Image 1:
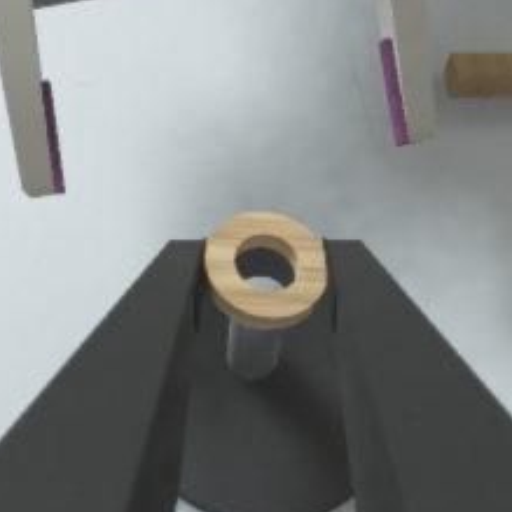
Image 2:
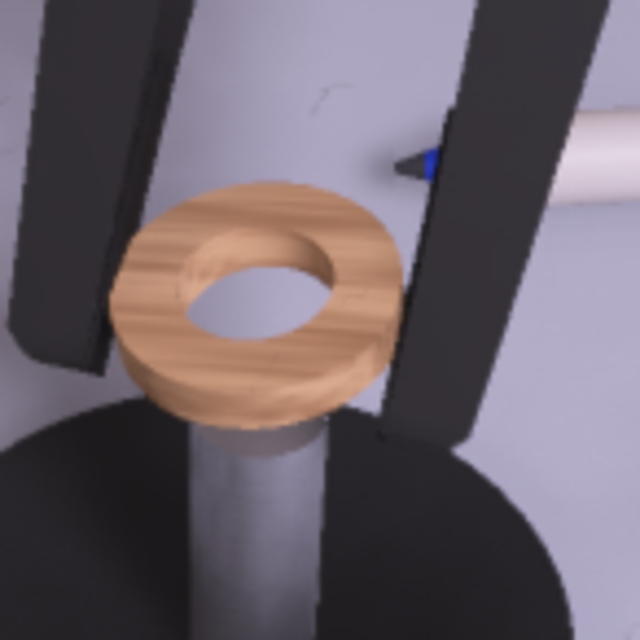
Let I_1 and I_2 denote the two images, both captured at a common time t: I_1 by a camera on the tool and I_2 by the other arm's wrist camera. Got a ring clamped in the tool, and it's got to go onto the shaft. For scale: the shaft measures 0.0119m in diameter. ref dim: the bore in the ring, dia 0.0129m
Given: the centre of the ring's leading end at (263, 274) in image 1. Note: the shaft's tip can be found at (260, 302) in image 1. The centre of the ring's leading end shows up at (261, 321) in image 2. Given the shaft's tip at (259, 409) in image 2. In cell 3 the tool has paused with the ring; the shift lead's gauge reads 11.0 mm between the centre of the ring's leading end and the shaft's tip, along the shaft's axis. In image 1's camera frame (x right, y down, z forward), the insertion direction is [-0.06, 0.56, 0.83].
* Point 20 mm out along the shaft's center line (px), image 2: (264, 225)
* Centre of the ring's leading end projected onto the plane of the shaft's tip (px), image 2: (258, 419)
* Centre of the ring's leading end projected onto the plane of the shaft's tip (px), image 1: (259, 297)
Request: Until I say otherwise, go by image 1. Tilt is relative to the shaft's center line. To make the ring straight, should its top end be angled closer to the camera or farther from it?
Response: It should be angled closer to the camera.
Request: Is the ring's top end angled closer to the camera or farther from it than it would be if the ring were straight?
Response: It's angled farther from the camera.
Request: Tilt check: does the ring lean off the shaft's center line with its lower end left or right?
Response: Left
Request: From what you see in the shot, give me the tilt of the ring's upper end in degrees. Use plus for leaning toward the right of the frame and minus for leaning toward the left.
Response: 5°
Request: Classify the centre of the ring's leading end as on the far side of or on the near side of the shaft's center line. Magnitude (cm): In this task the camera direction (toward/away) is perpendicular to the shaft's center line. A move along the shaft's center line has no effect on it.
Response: 0.1 cm to the far side
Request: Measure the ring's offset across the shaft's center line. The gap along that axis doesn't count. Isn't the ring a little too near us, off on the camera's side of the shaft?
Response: No
